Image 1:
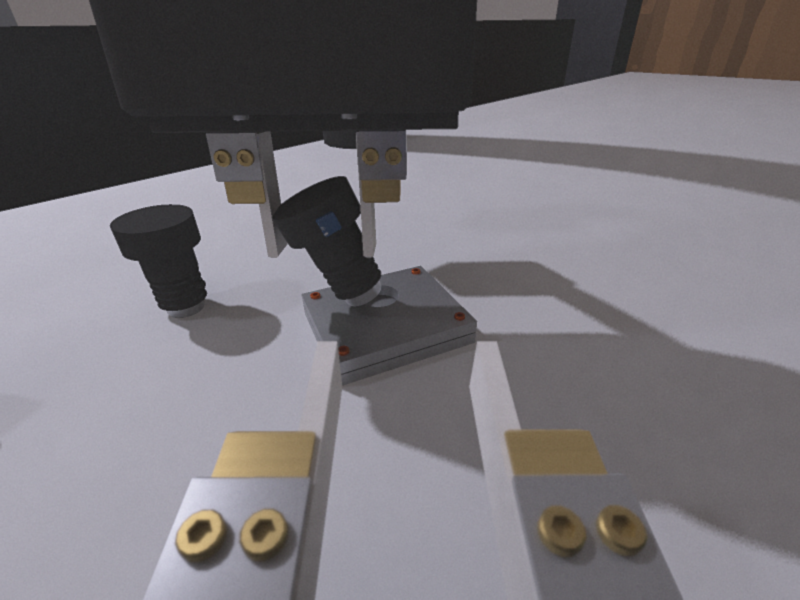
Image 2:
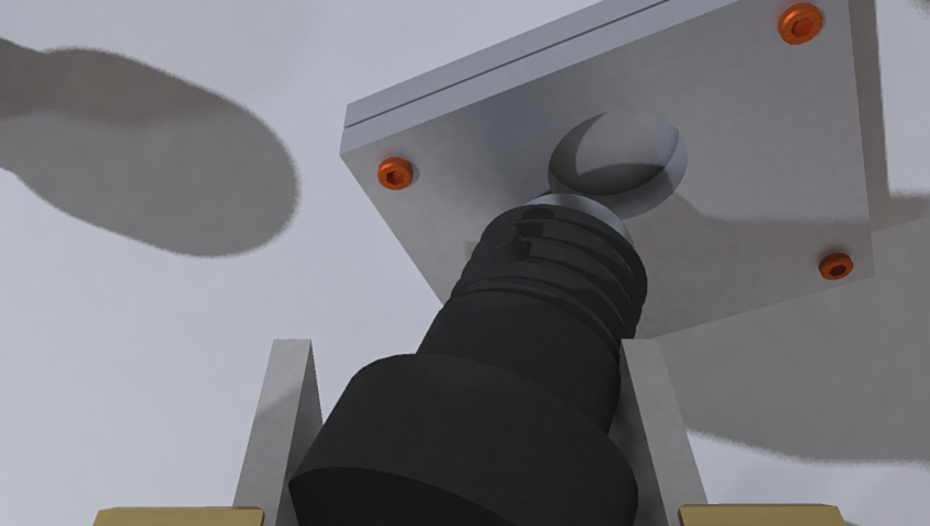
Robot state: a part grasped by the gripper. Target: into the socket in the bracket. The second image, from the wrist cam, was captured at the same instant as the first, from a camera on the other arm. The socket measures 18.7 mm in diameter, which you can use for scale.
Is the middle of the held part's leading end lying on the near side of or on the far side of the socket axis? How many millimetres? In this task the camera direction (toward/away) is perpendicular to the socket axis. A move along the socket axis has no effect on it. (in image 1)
Near side, 7 mm
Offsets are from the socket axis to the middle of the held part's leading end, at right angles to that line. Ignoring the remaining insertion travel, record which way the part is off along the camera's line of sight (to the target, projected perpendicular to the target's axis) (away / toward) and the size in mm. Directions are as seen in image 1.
Toward, 7 mm
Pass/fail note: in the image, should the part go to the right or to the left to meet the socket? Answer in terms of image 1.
To the right
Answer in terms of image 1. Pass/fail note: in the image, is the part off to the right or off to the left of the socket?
Off to the left
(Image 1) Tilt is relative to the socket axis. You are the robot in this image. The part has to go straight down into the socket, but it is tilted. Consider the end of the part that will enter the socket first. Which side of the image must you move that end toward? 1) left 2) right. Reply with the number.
1
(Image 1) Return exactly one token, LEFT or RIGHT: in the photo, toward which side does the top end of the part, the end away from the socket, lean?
LEFT
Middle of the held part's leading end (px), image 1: x=364, y=294
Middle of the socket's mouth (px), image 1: x=379, y=295
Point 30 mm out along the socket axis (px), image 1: x=375, y=237
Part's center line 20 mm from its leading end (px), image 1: x=343, y=257
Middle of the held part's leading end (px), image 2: x=572, y=242
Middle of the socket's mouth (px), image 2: x=617, y=168
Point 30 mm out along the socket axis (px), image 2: x=661, y=341
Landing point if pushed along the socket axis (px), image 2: x=567, y=213
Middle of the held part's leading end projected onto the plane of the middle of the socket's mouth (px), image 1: x=365, y=305
